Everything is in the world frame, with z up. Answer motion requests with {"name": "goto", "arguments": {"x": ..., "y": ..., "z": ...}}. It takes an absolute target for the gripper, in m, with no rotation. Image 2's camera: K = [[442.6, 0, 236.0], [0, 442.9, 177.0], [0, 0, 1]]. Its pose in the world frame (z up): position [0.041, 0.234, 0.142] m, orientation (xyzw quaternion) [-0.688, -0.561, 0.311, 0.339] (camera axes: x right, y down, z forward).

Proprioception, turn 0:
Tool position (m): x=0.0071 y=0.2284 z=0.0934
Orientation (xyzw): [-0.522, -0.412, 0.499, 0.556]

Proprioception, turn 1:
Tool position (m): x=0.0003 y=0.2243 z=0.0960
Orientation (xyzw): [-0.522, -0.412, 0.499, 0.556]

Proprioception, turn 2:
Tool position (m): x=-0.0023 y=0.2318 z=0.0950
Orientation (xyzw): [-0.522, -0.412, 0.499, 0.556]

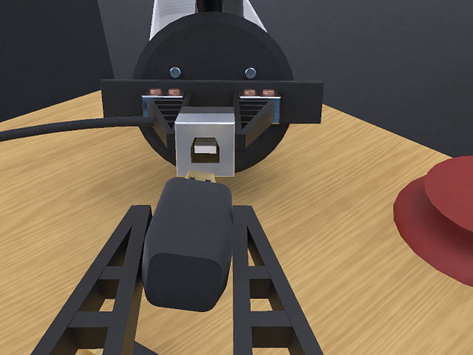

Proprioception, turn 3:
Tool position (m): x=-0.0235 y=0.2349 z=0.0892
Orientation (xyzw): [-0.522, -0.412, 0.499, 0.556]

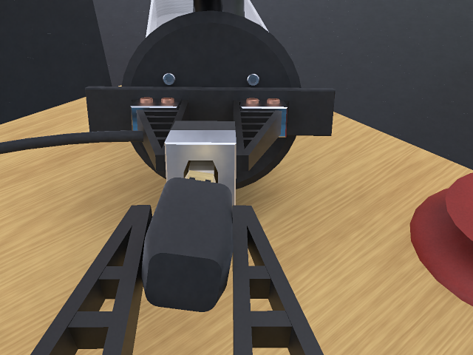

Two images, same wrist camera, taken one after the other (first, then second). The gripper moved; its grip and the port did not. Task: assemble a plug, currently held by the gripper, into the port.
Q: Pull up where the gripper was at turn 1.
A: x=0.0003 y=0.2243 z=0.0960
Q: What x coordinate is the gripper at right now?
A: -0.0235 m
